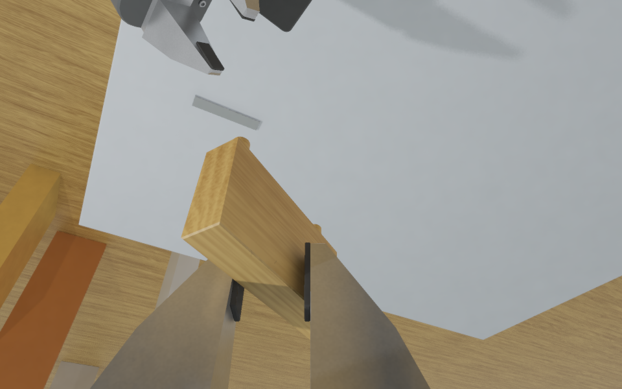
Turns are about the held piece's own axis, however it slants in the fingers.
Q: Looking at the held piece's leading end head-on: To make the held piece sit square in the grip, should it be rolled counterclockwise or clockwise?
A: counterclockwise
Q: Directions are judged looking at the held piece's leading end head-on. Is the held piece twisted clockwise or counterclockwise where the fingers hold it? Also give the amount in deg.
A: 30° clockwise
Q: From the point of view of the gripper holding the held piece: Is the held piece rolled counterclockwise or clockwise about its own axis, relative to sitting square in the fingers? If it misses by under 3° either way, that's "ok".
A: counterclockwise
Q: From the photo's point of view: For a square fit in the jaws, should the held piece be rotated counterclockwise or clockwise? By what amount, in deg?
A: 30° clockwise
